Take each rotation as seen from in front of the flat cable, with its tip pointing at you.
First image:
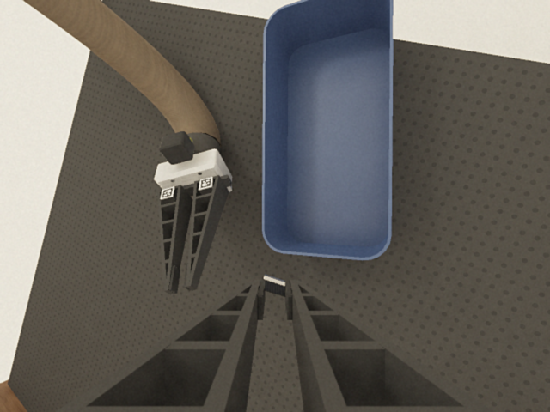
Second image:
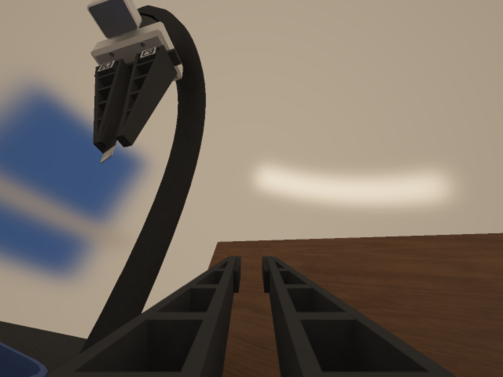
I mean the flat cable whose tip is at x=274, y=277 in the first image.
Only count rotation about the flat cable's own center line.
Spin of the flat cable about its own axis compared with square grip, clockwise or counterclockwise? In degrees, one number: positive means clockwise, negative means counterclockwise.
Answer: -18.4
